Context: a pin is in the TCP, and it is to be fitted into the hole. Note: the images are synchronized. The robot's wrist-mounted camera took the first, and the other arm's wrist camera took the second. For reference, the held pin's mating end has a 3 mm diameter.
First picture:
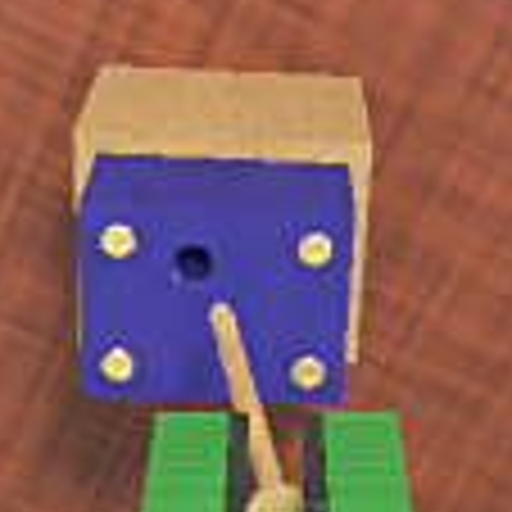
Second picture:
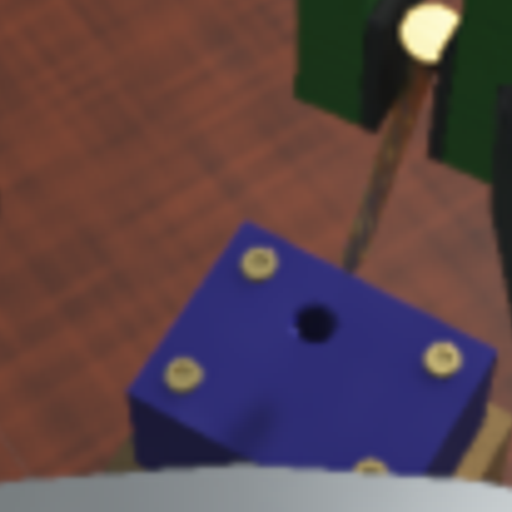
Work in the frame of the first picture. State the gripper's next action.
Tilt the pin's rear end 8° left, pivoting on its tip. Move the pin 4.0 mm left and 1.2 mm away from the camera. Then slide it straight in.
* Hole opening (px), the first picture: (193, 265)
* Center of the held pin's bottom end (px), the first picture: (217, 303)
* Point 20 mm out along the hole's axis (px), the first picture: (186, 318)
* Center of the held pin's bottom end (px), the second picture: (347, 273)
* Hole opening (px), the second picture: (314, 323)
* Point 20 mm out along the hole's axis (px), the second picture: (317, 250)
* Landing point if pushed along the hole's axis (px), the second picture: (344, 332)
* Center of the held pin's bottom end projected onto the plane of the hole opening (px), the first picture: (221, 261)
